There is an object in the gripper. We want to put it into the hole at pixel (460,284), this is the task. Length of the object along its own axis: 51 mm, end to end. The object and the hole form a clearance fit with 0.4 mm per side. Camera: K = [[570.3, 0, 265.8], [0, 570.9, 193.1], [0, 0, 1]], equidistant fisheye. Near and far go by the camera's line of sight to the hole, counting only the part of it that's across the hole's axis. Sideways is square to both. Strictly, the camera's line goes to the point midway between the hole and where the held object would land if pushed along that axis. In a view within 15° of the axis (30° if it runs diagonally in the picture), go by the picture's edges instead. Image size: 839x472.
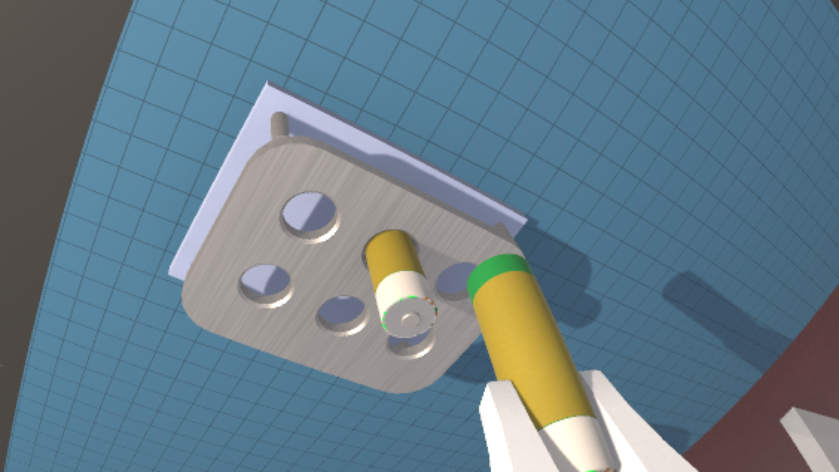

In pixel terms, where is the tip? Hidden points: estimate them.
(498, 277)
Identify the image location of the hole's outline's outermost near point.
(452, 267)
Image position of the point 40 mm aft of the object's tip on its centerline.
(559, 440)
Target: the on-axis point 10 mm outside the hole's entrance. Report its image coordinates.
(469, 305)
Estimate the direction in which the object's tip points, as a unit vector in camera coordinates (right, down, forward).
[0.00, -0.58, 0.81]
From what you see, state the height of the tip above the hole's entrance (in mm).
41.8 mm
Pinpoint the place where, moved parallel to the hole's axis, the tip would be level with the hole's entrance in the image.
(447, 183)
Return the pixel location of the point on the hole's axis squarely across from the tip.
(501, 385)
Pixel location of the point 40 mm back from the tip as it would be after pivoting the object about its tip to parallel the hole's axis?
(569, 425)
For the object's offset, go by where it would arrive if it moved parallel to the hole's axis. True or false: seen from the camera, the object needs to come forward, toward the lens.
False
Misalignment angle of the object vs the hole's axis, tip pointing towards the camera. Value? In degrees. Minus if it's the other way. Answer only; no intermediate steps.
5
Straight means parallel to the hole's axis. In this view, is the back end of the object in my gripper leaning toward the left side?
Yes
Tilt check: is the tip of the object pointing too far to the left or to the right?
right
